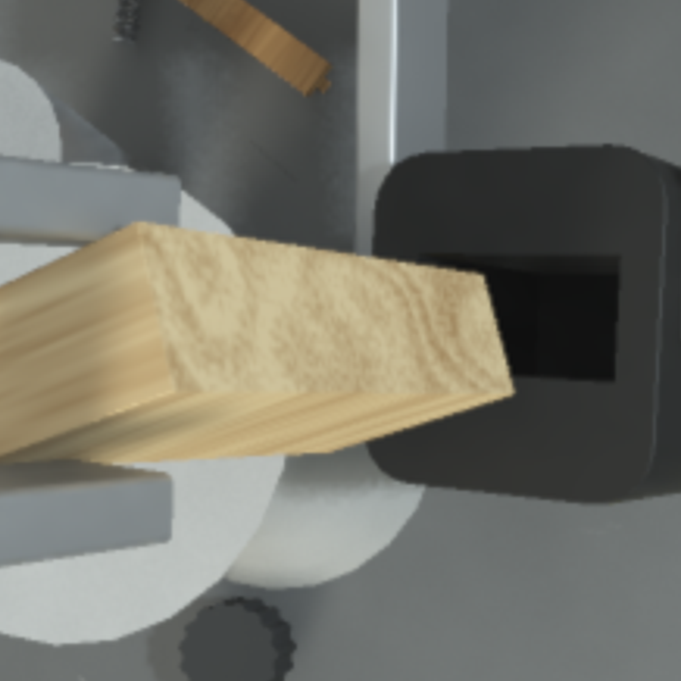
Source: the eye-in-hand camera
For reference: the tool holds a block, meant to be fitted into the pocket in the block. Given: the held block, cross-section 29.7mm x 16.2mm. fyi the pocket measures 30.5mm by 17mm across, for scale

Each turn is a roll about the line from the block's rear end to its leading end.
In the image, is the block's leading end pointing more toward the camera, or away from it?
away
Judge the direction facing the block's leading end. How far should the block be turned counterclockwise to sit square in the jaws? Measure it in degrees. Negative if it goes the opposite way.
+19
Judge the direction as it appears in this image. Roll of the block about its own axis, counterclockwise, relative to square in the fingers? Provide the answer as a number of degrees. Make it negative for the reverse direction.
+19
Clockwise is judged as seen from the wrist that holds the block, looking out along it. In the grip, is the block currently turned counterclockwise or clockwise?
counterclockwise
